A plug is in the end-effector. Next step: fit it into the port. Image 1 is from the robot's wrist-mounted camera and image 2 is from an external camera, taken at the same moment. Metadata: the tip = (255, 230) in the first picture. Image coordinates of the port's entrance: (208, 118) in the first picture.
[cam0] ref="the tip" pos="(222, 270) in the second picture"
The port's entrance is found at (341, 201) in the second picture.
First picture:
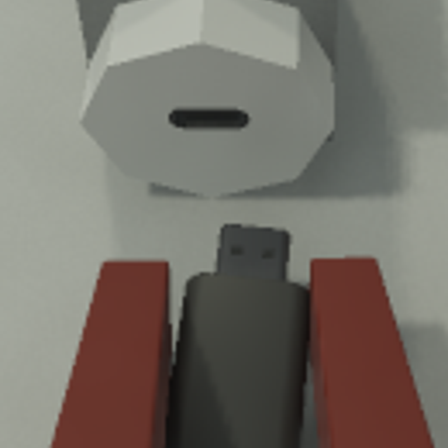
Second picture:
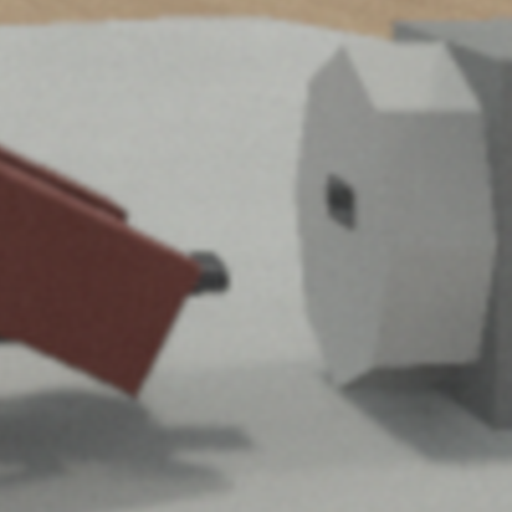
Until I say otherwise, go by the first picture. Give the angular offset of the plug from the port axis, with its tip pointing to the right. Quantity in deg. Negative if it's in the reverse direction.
+4
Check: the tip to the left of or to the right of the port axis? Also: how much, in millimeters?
right, 6.4 mm
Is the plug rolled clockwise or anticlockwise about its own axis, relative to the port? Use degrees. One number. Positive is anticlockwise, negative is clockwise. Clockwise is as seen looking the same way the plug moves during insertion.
-1
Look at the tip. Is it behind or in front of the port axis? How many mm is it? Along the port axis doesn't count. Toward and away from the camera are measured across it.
behind, 4.2 mm
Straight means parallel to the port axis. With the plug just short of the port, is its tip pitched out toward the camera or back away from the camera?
Out toward the camera
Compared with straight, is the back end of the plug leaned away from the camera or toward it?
Away from the camera
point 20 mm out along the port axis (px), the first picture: (197, 266)
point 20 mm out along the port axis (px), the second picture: (124, 208)
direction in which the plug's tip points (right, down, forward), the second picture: [0.98, -0.08, 0.19]
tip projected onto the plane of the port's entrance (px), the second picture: (359, 265)
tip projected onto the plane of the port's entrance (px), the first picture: (259, 142)
